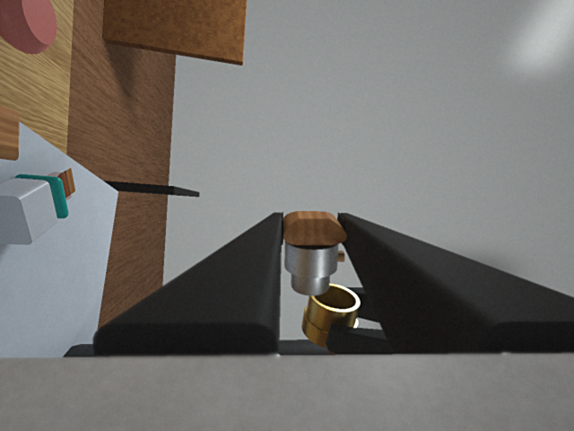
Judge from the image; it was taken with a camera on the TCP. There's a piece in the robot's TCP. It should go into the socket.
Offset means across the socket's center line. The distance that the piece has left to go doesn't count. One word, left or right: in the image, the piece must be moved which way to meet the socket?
right
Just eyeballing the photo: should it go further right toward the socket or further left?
It should go further right.
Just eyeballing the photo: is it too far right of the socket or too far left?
It's too far left.
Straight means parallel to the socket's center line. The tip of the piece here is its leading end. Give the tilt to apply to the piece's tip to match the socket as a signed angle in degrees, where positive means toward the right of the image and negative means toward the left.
-7°
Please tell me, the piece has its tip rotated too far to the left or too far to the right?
Too far to the right.
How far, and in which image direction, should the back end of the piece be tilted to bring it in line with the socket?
7° to the right
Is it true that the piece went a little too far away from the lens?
No
